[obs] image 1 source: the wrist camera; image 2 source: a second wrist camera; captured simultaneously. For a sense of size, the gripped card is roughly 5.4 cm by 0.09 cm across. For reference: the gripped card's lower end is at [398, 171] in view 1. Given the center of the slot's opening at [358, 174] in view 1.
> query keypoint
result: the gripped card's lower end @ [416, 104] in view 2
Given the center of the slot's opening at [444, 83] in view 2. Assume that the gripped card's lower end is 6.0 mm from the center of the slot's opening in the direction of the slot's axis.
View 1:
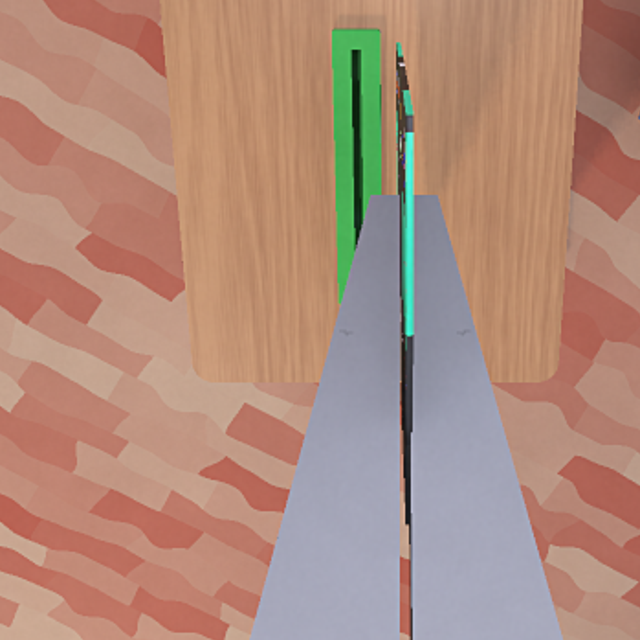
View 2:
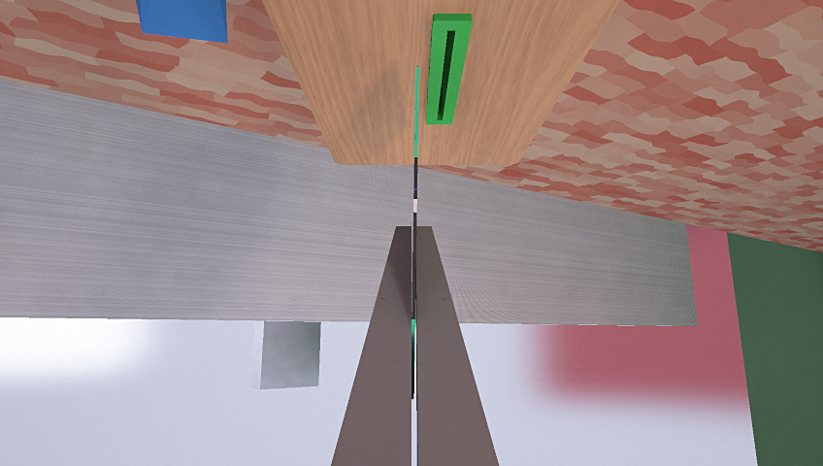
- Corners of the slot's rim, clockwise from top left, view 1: [351, 50], [361, 50], [364, 287], [355, 287]
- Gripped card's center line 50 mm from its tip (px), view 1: [403, 243]
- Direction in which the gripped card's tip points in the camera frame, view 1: [-0.02, -0.27, 0.96]
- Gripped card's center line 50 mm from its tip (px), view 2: [414, 260]
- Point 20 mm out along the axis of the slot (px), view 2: [445, 142]
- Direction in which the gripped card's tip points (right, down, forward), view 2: [0.02, -0.99, 0.12]
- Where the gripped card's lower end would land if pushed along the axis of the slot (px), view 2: [416, 87]
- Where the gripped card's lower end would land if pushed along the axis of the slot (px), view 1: [398, 162]

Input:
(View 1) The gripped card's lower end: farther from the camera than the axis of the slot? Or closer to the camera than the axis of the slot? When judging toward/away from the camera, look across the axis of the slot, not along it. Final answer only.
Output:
Closer

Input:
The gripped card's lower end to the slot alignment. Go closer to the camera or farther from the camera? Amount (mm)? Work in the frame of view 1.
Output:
Farther, 3 mm

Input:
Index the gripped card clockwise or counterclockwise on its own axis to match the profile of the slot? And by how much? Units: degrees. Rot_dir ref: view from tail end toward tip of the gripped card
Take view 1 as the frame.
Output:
0°

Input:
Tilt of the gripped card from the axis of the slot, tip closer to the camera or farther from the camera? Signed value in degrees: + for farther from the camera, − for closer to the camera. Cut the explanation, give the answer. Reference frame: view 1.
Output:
5

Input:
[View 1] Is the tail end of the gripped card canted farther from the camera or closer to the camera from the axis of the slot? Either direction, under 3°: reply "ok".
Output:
Closer

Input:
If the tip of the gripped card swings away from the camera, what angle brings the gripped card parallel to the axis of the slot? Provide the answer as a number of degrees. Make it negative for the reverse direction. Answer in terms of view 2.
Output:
5

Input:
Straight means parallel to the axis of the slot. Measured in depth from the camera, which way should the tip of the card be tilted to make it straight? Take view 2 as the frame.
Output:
Away from the camera

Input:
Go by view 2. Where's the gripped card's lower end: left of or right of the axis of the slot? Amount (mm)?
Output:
Left, 9 mm

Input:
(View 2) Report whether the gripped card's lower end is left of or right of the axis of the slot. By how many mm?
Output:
Left, 9 mm
